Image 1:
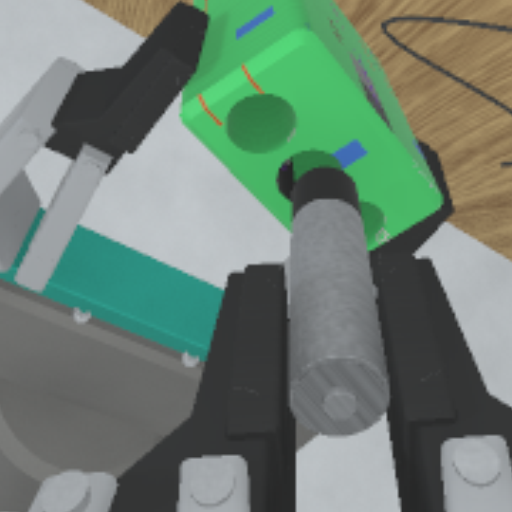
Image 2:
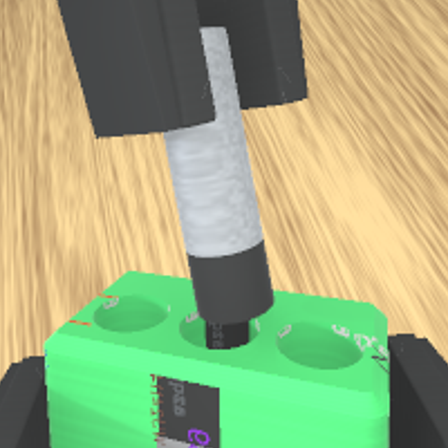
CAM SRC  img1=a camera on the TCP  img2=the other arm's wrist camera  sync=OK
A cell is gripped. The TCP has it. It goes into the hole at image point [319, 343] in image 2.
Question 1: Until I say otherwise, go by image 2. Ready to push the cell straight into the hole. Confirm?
No. Tilt the cell's tail end 10 deg right, pivoting on its tip. Shift the cell 15 mm right and 4 mm towards the camera. Then push it straight in.
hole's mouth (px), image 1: [354, 226]
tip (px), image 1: [324, 195]
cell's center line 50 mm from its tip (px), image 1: [339, 399]
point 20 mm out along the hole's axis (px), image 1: [372, 297]
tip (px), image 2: [236, 306]
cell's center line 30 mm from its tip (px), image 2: [206, 146]
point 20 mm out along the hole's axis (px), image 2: [320, 231]
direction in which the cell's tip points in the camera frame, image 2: [0.18, 0.98, 0.09]
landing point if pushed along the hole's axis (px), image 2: [236, 326]
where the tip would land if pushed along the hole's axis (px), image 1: [322, 183]
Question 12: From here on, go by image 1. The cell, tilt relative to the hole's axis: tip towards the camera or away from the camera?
away
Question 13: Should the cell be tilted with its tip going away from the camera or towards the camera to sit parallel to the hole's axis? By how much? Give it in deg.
towards, 9 deg
